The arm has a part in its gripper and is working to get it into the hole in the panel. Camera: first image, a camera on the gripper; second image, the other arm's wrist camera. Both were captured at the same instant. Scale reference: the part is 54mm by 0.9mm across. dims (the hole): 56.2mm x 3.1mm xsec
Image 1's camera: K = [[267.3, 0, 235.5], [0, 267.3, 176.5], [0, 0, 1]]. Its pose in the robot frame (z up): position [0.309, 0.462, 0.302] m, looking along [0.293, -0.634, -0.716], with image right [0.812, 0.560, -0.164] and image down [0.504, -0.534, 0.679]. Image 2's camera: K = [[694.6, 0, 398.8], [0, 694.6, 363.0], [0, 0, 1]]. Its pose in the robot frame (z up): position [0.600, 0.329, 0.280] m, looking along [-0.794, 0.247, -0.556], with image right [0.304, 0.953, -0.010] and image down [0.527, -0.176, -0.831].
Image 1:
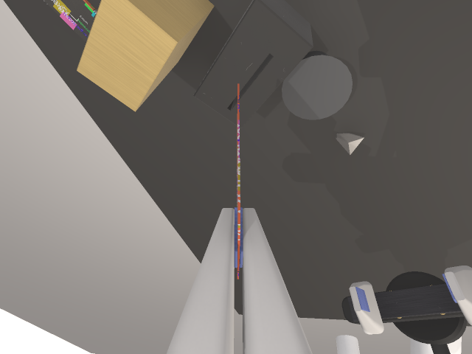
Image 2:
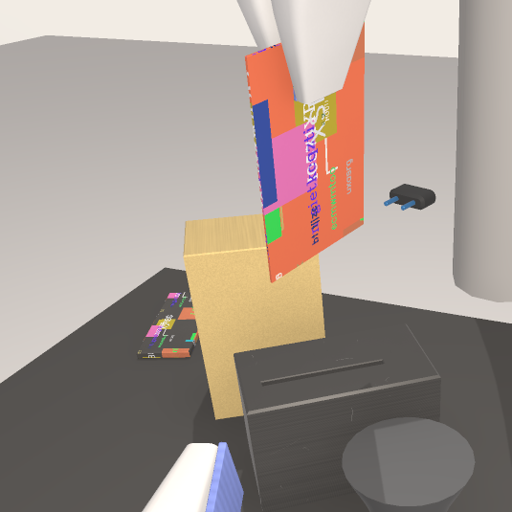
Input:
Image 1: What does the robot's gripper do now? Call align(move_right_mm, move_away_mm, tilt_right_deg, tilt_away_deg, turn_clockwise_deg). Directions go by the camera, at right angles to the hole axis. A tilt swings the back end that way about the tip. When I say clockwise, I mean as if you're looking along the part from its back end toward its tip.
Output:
align(-0.9, 2.3, -11, -5, 34)
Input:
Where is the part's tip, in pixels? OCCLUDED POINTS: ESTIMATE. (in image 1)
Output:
[237, 123]
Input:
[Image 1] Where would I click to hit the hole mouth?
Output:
[248, 84]
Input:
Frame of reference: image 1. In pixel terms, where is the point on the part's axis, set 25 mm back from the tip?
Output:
[238, 151]
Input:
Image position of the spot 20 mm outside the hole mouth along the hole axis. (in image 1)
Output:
[244, 96]
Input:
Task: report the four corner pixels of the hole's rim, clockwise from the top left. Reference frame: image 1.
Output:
[269, 53], [272, 56], [230, 110], [227, 108]
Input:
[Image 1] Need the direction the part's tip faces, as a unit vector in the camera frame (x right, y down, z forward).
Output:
[0.00, -0.77, 0.63]
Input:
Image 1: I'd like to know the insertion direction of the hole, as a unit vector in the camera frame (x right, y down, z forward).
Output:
[0.16, -0.68, 0.72]
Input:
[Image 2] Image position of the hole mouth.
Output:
[323, 372]
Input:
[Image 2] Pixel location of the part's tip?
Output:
[319, 252]
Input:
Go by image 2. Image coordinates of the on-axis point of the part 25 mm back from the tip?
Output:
[316, 198]
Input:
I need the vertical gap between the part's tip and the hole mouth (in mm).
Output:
59 mm
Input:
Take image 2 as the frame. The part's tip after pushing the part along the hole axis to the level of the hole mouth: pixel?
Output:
[329, 371]
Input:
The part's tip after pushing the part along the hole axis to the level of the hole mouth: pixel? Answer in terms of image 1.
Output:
[250, 82]
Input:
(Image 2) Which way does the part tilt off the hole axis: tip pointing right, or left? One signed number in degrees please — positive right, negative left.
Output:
-1
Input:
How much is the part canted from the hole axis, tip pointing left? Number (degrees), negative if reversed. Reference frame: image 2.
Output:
+1
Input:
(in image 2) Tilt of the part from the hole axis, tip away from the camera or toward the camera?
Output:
Away
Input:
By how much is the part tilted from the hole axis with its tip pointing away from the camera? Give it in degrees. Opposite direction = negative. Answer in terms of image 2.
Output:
+12
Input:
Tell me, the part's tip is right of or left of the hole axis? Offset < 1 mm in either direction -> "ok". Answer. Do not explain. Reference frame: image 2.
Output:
Right
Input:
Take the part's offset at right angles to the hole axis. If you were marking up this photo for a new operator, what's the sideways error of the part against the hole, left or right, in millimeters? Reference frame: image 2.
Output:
Right, 2 mm
